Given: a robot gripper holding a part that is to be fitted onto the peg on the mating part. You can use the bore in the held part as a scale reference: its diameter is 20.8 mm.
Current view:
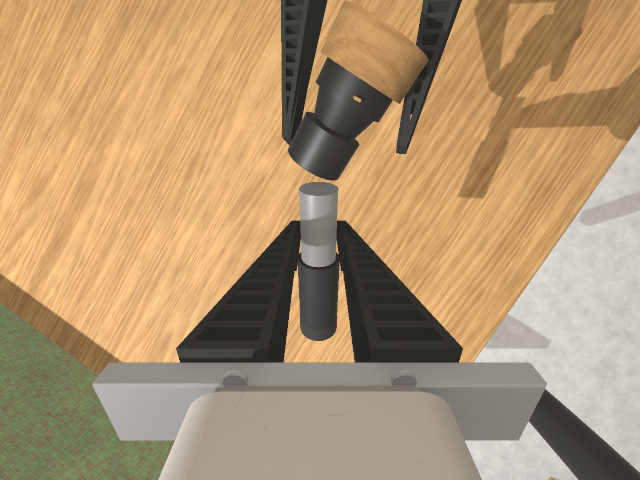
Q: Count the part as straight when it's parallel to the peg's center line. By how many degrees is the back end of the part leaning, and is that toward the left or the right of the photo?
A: 29°, toward the right.

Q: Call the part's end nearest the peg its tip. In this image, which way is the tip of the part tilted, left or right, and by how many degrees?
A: Left, 29 degrees

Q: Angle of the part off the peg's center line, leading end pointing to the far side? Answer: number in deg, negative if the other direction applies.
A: 4

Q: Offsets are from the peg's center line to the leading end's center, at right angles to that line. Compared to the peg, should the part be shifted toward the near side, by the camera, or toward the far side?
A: Toward the near side, 17.1 mm.

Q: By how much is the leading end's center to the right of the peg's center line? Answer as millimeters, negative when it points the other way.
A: -2.4

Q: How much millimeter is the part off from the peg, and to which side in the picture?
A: 2.4 mm to the left
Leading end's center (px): (313, 163)
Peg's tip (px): (318, 188)
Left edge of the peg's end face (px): (299, 188)
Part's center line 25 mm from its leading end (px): (337, 120)
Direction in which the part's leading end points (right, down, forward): [-0.48, 0.72, 0.49]
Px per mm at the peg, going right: 2.0
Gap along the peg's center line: 7.5 mm
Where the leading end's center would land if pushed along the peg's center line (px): (313, 177)
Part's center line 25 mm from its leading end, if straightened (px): (313, 113)
